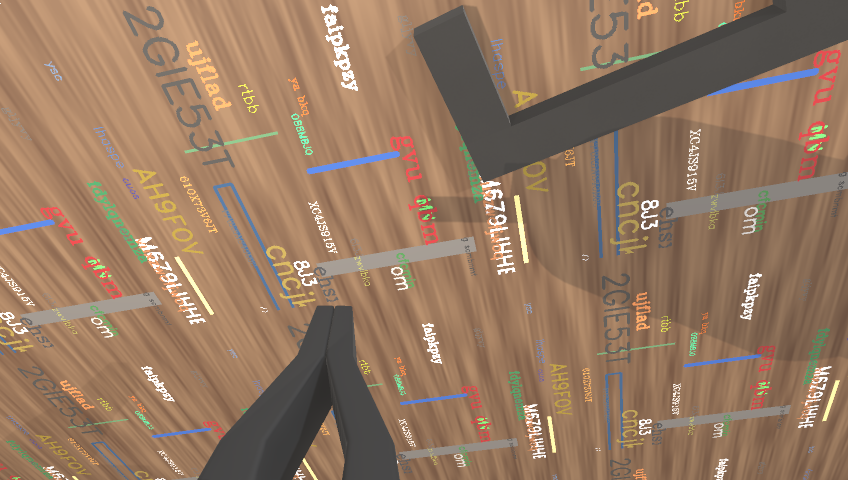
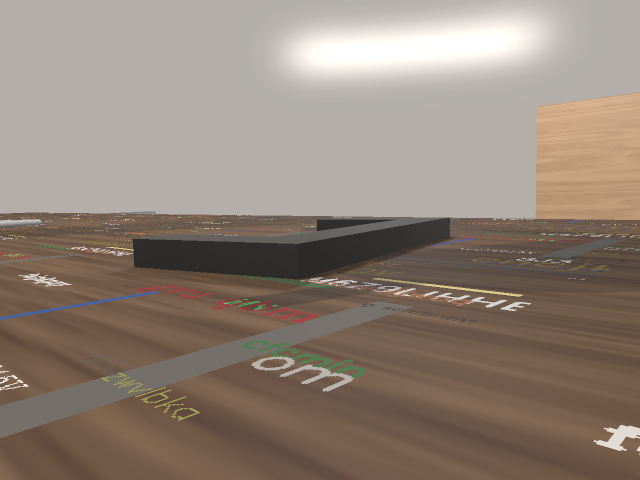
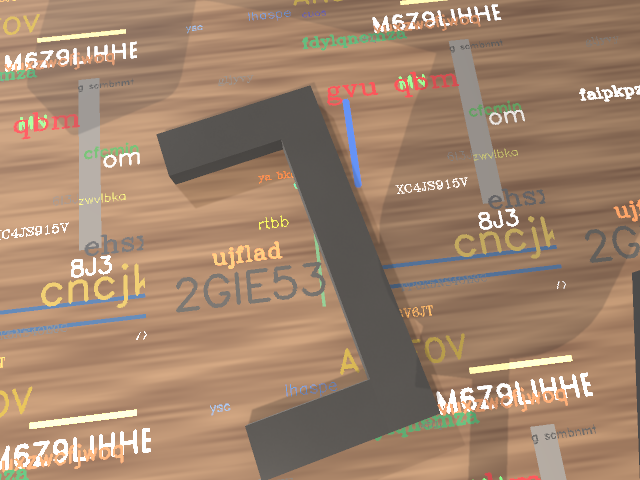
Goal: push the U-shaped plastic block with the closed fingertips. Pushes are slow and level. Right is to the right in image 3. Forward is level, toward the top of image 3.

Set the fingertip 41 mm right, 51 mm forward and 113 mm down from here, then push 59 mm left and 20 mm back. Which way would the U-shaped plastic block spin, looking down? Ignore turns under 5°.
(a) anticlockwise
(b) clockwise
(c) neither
b
